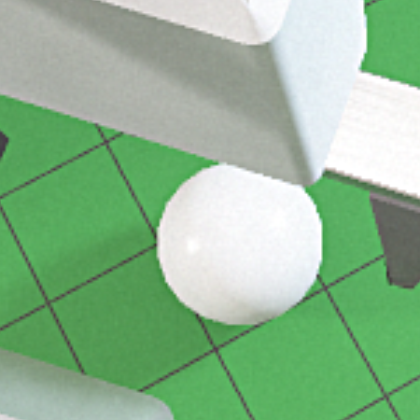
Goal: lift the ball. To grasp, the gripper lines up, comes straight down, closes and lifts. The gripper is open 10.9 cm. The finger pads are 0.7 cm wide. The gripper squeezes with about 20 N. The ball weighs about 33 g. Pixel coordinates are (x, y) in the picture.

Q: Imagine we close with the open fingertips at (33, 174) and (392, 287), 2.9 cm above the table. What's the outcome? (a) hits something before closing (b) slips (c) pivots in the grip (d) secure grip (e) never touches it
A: d
